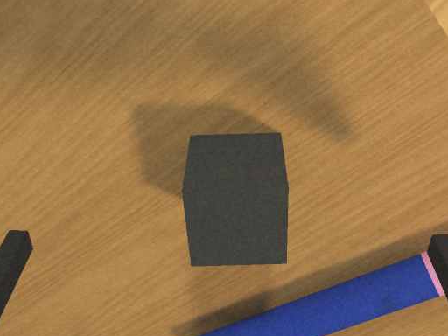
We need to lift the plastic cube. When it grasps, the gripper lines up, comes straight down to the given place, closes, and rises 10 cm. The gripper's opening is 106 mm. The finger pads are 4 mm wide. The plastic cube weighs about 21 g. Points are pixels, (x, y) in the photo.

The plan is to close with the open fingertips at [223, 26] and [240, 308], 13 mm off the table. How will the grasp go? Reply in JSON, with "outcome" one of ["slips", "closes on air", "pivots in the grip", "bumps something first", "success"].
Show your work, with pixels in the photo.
Way in: clear.
The fingers overlap it by 15 mm from their tips.
Width at the pads: 27 mm
Once gripped, the pads press on it head-on.
Weight: about 21 g
Center of mass: [237, 197], 1 mm horizontally from the middle of where it's gripped
The pads can hold that.
Answer: {"outcome": "success"}
